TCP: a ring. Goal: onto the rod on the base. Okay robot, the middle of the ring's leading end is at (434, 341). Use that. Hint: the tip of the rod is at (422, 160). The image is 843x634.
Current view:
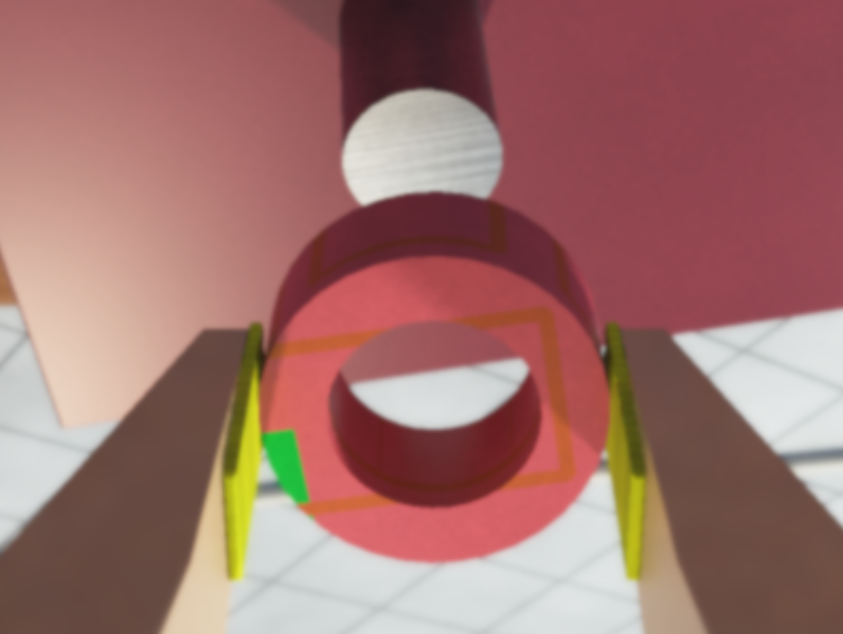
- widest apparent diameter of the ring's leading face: 327 px
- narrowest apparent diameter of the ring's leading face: 289 px
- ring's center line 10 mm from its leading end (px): (434, 397)
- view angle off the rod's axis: 32°
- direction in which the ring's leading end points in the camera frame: [0.00, -0.48, 0.88]
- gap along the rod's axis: 29.4 mm
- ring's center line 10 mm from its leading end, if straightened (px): (440, 414)
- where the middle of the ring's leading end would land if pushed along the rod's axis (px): (417, 160)
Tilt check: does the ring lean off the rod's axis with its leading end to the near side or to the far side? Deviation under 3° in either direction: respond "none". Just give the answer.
far side
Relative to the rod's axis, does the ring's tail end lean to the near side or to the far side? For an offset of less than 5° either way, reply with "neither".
near side
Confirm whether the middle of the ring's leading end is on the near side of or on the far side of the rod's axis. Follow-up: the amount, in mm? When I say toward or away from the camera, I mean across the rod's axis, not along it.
0.0 mm
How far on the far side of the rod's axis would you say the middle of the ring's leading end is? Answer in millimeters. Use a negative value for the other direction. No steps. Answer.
0.0
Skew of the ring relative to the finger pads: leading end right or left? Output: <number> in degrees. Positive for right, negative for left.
0
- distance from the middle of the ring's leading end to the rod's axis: 0.5 mm
